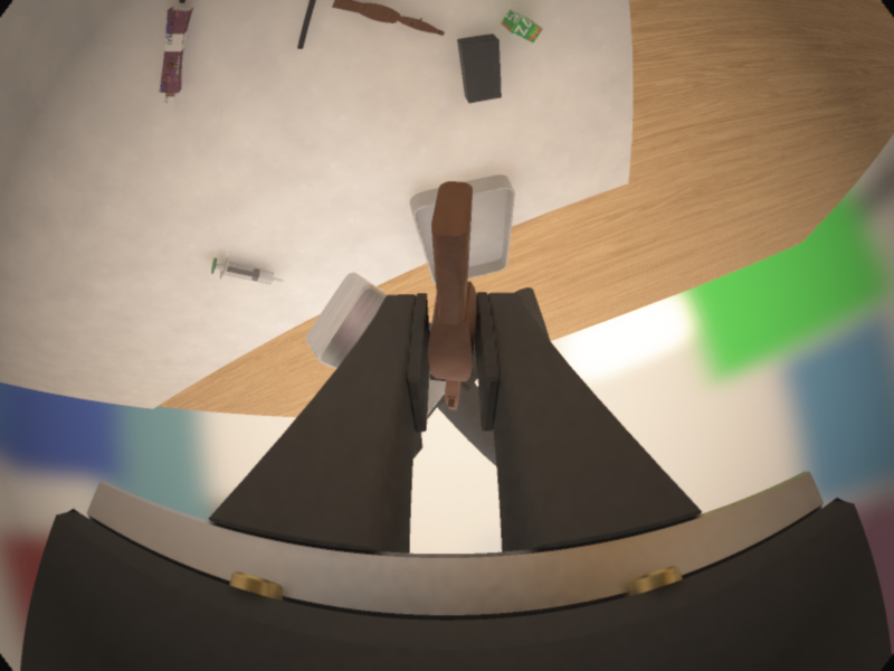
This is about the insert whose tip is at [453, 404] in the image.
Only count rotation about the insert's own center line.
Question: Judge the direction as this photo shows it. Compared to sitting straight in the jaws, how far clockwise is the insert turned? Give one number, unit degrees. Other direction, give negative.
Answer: 7
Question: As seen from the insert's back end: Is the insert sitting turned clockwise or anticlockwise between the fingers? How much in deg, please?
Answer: clockwise, 7°
